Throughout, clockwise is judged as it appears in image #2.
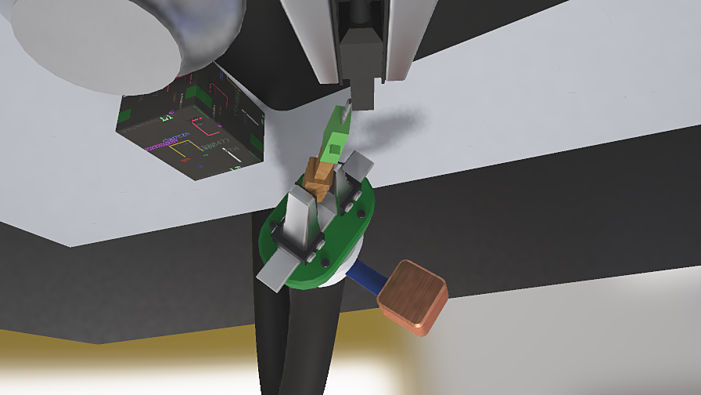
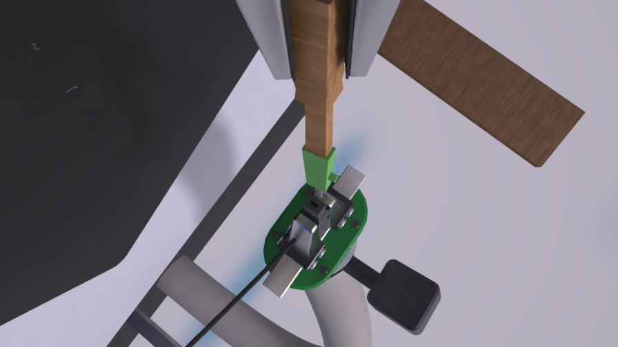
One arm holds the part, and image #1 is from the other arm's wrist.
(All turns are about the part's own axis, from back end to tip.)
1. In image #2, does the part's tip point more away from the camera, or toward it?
Away
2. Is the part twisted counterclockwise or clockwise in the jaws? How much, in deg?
Clockwise, 29.6 degrees
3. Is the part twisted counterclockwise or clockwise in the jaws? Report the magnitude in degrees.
Clockwise, 29.6 degrees
